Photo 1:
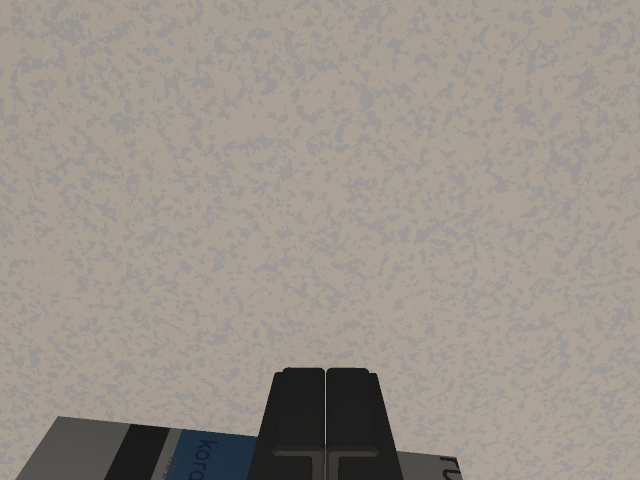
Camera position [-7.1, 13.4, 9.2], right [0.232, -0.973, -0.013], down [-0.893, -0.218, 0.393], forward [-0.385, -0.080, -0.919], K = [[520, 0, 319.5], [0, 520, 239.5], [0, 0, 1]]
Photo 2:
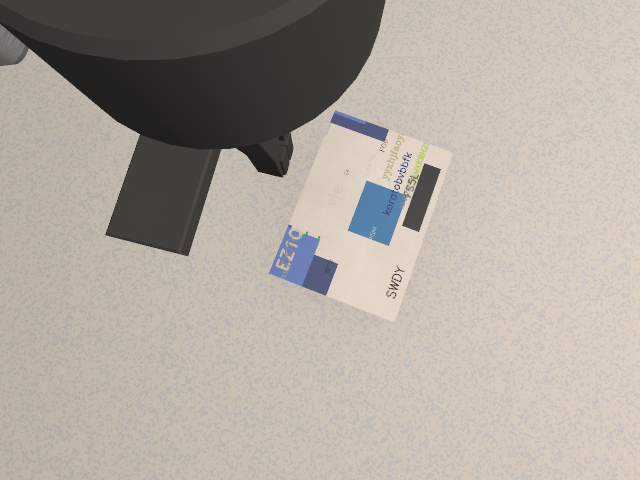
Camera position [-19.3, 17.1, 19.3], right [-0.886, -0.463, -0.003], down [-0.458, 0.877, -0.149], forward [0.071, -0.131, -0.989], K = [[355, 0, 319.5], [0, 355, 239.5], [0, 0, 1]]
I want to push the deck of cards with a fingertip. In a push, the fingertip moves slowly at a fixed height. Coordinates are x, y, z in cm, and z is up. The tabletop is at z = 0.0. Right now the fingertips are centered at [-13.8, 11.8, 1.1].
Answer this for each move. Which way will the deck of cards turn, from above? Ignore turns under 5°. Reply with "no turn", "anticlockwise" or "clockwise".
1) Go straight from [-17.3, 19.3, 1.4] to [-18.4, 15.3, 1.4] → no turn
